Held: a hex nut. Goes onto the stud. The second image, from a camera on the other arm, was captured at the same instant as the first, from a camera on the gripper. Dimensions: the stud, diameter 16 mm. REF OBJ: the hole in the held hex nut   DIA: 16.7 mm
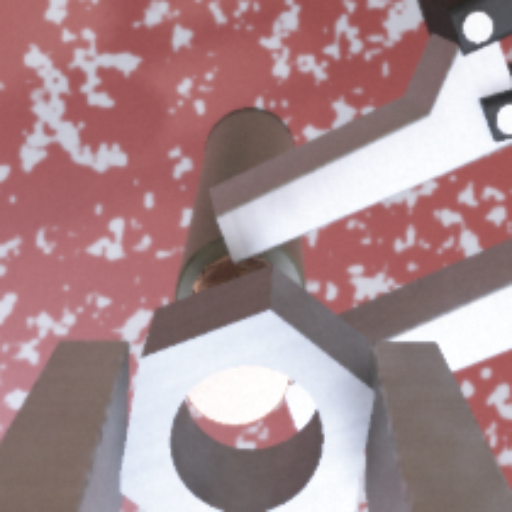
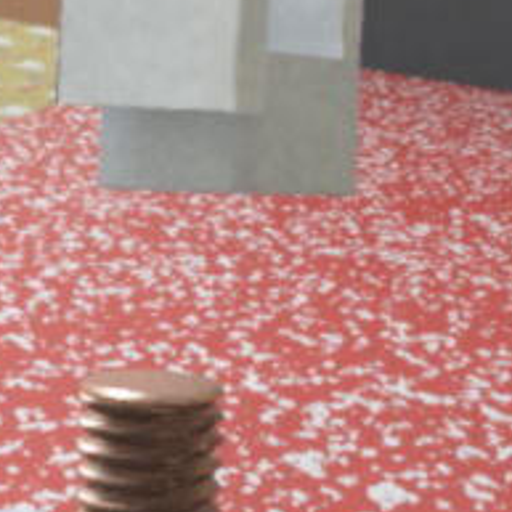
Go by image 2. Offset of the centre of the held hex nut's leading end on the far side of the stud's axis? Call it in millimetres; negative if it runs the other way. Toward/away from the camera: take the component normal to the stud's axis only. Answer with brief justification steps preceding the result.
Image 2: leading end at [224, 193], stud at [153, 381]
Image 1: leading end at [252, 382], stud at [236, 372]
Let g be the gap along the axis, d the offset away from image 2's camera, and s the offset to the right in image 2
s ≈ 6.5 mm
In image 2 it looks 19.4 mm out along the axis: 0.99 g + 0.17 d = 19.4
In image 1 it looks 2.0 mm across the axis (right is positive): -0.92 d - 0.39 s = 2.0
Solving: g = 20.4 mm, d = -4.9 mm
Final answer: -4.9

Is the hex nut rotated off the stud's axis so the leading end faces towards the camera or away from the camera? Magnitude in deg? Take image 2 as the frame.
towards, 2 deg

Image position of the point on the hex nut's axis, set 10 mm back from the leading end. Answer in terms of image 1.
[248, 424]

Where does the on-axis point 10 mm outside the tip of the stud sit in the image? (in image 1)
[234, 406]

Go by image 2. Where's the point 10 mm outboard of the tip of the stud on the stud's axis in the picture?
[157, 287]

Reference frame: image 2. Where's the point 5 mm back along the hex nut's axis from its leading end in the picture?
[225, 145]

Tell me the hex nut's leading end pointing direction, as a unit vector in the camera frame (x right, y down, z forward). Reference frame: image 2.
[-0.03, 1.00, -0.09]

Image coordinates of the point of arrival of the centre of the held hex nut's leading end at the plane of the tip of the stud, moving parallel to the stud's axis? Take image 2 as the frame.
[214, 391]

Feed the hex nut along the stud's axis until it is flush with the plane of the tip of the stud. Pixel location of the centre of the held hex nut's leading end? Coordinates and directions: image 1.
[254, 316]

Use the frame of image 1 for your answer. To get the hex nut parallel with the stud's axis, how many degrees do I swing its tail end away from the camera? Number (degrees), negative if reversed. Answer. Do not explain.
-1

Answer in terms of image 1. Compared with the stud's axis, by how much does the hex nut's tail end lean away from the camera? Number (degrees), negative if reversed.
+1
